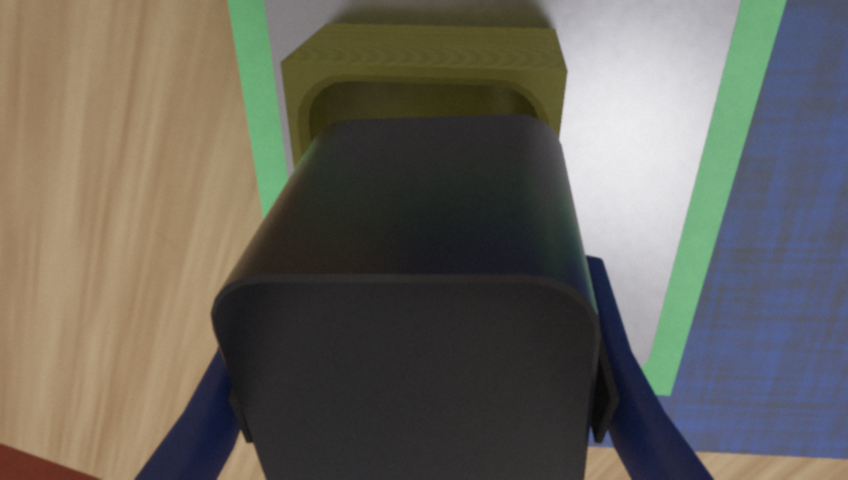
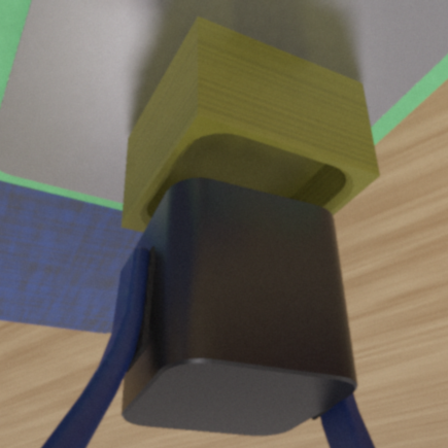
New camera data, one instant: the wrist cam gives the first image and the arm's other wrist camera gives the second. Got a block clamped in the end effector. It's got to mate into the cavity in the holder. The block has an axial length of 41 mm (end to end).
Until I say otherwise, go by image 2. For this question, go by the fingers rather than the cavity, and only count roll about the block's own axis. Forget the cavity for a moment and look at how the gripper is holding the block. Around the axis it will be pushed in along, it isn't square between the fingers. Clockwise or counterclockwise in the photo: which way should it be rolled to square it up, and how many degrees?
clockwise, 4 degrees
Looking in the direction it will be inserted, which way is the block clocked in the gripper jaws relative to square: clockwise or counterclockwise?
Counterclockwise
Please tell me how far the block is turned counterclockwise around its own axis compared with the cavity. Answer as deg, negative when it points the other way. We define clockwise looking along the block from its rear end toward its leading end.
4
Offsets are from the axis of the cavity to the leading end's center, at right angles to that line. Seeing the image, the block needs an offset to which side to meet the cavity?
The right
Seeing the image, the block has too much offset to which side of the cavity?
The left
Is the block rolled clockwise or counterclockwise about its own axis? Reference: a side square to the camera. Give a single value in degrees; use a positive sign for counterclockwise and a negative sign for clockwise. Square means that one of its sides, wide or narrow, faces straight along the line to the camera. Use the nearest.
-24
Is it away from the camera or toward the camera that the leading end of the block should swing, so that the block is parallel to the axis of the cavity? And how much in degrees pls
2° toward
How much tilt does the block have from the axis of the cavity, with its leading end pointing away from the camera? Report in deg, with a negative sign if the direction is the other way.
2
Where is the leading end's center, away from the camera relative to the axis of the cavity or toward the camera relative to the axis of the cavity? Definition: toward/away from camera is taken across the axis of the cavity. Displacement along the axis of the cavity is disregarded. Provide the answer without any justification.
toward
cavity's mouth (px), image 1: (421, 195)
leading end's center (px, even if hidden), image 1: (438, 227)
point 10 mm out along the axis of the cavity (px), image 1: (414, 222)
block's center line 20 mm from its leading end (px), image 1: (426, 303)
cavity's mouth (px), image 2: (244, 202)
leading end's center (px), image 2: (229, 238)
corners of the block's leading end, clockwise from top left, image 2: (180, 170), (343, 211), (266, 288), (128, 262)
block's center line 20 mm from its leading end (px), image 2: (232, 313)
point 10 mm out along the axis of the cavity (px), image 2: (245, 236)
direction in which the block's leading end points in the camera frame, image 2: [-0.04, -0.84, 0.54]
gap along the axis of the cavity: 11.6 mm
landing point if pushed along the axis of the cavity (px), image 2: (228, 198)
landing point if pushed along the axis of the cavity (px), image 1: (444, 196)
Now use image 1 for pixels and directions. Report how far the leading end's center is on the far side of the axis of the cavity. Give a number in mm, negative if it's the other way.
-0.9
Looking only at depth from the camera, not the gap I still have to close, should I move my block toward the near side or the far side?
Toward the far side.
